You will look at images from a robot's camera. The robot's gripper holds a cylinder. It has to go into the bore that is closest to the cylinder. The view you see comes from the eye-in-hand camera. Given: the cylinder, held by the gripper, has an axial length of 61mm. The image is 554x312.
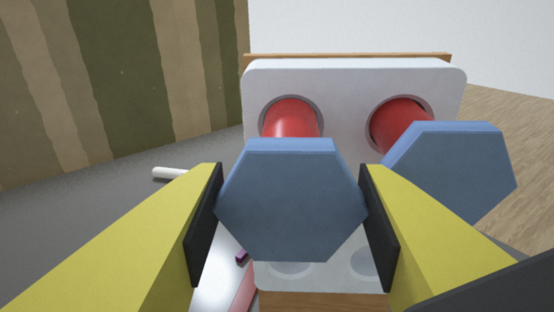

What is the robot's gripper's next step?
Shift the cylinder 1.4 mm to the far side. Then guide it straight in.
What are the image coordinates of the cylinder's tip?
(290, 123)
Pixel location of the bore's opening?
(290, 126)
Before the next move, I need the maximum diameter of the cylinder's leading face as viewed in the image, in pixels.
52 px
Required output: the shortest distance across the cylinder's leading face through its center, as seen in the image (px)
48 px
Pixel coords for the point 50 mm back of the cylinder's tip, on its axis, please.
(290, 189)
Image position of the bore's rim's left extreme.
(262, 126)
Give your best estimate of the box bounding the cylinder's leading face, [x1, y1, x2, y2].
[264, 98, 316, 146]
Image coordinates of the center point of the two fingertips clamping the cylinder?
(290, 181)
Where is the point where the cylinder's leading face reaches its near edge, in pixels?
(290, 98)
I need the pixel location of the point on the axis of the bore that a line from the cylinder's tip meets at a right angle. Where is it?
(290, 126)
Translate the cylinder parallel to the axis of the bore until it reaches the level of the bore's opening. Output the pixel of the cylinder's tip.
(290, 123)
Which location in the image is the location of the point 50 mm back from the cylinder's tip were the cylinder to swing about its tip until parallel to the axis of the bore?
(290, 189)
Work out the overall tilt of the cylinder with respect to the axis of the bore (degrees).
0.0°
